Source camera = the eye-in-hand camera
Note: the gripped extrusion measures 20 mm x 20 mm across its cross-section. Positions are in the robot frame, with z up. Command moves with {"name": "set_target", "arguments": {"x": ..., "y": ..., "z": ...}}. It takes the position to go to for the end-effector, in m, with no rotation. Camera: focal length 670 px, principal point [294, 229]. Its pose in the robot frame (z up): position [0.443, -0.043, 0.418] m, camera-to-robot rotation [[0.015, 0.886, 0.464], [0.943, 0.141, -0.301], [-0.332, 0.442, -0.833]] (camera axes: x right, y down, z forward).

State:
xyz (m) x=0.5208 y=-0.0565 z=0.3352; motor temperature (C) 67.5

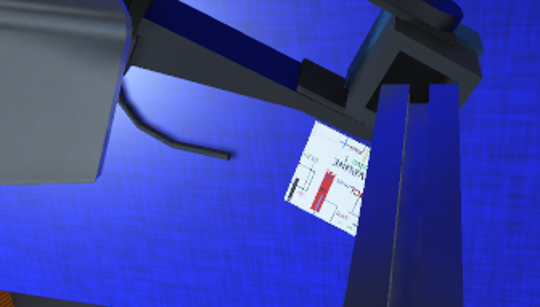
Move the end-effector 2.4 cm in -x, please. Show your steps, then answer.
Now at x=0.5208 y=-0.0565 z=0.3352
Move by x=-0.0240 y=0.0000 z=0.0000
x: 0.5208 - 0.0240 = 0.4968
y: -0.0565 + 0.0000 = -0.0565
z: 0.3352 + 0.0000 = 0.3352
Final answer: {"name": "set_target", "arguments": {"x": 0.4968, "y": -0.0565, "z": 0.3352}}
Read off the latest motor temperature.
67.5 C
